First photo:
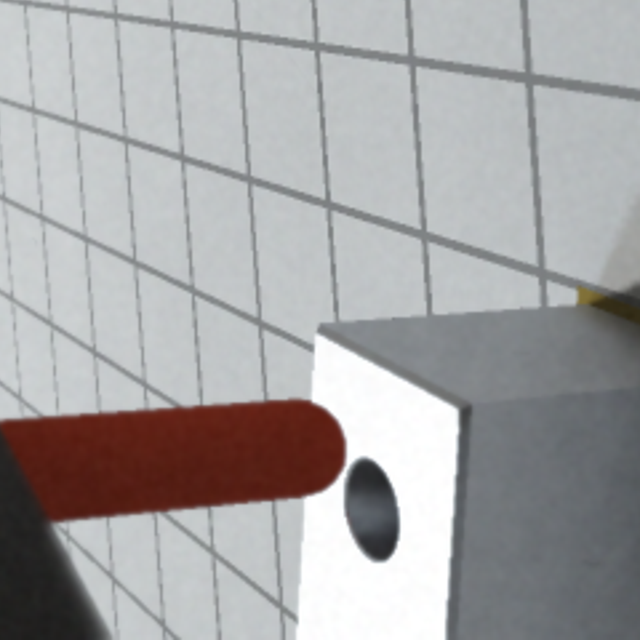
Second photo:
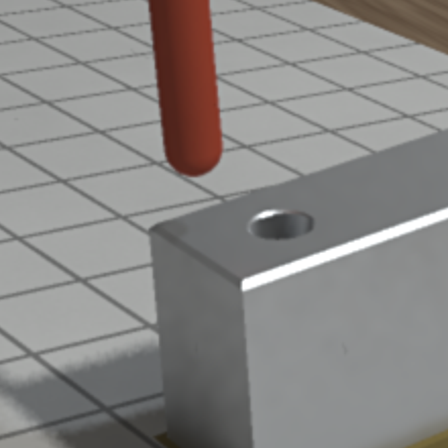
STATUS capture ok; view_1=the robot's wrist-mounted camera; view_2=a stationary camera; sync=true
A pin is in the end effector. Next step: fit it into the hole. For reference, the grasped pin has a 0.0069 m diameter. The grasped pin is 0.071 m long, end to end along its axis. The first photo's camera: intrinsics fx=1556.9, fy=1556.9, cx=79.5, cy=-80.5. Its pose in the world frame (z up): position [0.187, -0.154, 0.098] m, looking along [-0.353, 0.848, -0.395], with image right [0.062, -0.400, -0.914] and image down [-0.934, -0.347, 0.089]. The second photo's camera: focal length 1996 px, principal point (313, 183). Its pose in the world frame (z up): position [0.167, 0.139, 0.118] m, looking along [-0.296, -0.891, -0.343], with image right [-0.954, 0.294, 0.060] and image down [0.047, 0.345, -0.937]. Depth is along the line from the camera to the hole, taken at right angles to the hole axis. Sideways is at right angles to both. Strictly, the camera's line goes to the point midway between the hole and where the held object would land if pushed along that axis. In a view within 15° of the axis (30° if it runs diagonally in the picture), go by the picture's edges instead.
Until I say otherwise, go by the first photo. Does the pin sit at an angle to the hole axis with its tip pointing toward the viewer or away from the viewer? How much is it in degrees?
1 degree away

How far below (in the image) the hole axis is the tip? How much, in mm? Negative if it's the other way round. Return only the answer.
-5.0

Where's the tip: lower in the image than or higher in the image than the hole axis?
Higher

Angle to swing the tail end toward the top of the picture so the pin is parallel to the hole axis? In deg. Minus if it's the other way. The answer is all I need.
-1

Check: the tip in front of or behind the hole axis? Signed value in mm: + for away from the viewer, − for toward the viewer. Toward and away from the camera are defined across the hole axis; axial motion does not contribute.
-8.3

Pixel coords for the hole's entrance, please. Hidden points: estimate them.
(370, 509)

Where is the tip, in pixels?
(339, 444)

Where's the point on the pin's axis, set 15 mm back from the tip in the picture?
(161, 459)

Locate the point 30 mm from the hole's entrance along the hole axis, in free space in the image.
(23, 555)

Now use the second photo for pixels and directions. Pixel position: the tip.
(196, 173)

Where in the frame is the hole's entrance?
(281, 224)

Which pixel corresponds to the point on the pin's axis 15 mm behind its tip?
(184, 55)

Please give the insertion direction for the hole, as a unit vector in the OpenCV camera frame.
[0.05, 0.91, 0.41]

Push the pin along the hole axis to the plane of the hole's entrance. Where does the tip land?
(200, 228)

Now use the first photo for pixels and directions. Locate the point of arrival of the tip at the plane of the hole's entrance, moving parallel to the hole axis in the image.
(418, 435)
